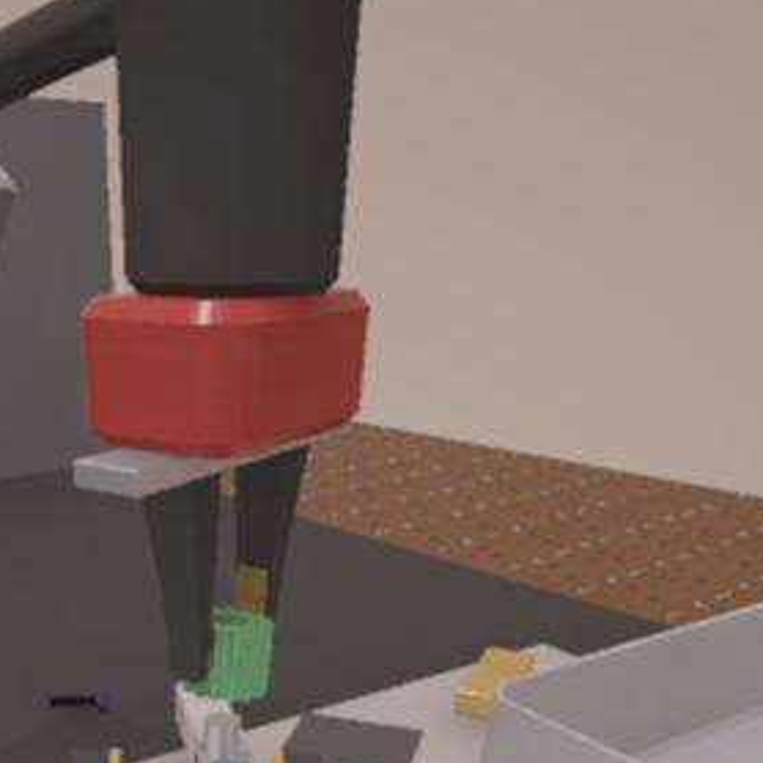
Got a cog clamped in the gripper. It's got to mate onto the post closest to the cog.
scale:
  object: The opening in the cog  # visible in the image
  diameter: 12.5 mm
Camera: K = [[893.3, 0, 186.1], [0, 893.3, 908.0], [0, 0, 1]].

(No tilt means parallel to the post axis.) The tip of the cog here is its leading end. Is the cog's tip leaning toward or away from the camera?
It's leaning toward the camera.

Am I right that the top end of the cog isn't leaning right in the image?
No

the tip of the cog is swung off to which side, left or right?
left
